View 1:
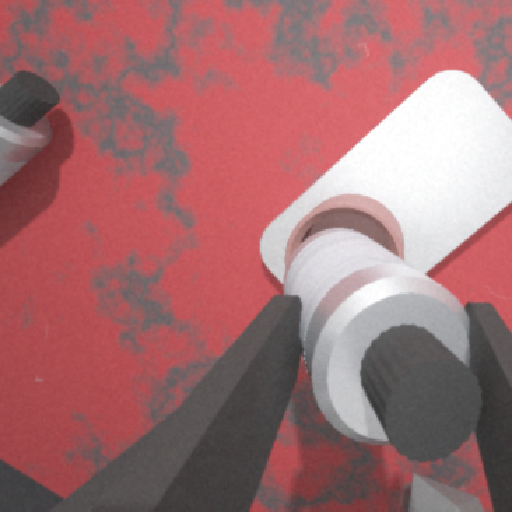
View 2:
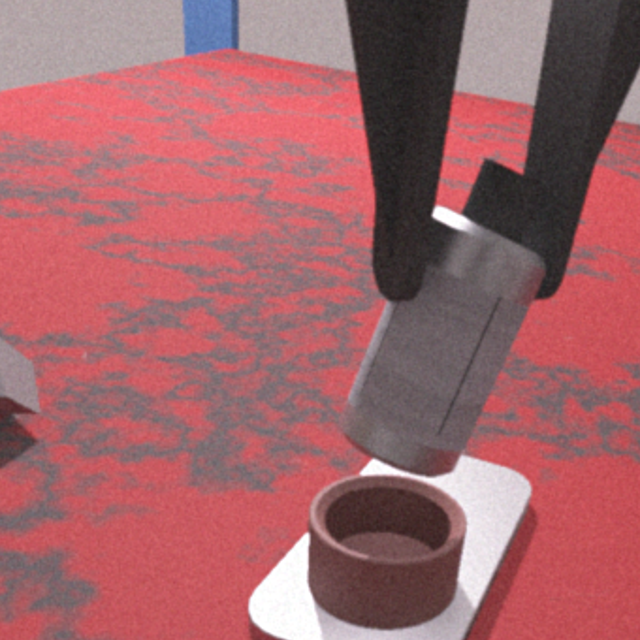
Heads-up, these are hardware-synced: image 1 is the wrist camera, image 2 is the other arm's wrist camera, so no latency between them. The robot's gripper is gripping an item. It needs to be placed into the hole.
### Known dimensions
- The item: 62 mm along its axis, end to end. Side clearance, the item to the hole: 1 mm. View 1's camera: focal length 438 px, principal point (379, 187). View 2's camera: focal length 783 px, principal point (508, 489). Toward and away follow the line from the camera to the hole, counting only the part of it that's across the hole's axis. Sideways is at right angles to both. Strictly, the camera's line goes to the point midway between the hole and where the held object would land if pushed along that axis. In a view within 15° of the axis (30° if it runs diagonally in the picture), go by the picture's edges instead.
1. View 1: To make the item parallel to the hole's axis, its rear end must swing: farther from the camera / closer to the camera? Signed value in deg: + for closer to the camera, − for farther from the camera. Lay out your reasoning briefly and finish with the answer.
Leading end at (335, 278)
50 mm back along its center line: (401, 365)
If it were straight, that would be at (281, 389)
The difference has a component of 60.8 px closer to the camera
At about 6.14 px/mm, that's 60.8 / 6.14 = 9.9 mm
Its rear end leans asin(9.9 / 50) = 11° that way, so its leading end points farther from the camera
=> -11
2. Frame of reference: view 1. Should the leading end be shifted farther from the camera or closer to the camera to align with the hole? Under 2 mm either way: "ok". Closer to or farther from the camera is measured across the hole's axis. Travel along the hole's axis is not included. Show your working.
View 1: leading end at (335, 278), hole at (343, 262)
View 2: leading end at (394, 452), hole at (389, 514)
Let g be the gap along the axis, d the offset away from view 1's camera, and s the offset to the right in view 1
s ≈ -0.3 mm
In view 1 it looks 4.7 mm out along the axis: 0.32 g + 0.95 d = 4.7
In view 2 it looks 13.6 mm out along the axis: 0.82 g - 0.57 d + 0.04 s = 13.6
Solving: g = 16.2 mm, d = -0.5 mm
=> ok
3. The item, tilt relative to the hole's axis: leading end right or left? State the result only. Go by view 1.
left
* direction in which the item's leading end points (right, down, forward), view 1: [-0.30, -0.07, 0.95]
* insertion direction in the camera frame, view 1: [0.06, -0.13, 0.99]
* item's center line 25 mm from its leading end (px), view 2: (440, 347)
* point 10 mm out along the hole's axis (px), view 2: (393, 477)
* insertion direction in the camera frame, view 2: [-0.16, 0.84, 0.52]
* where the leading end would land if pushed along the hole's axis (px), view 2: (388, 512)
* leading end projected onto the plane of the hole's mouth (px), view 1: (343, 260)
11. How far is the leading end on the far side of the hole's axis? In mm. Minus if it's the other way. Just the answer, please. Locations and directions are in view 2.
0.5
